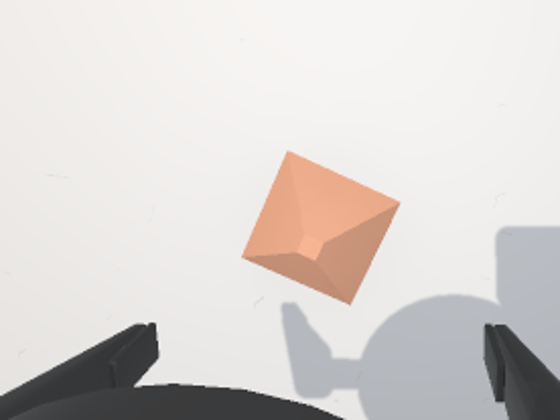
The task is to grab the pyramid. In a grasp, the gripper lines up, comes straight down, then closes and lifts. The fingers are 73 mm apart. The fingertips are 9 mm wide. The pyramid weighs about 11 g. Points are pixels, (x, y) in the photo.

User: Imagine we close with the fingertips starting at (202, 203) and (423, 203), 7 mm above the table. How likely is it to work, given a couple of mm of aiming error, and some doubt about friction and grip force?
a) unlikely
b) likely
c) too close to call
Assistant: a
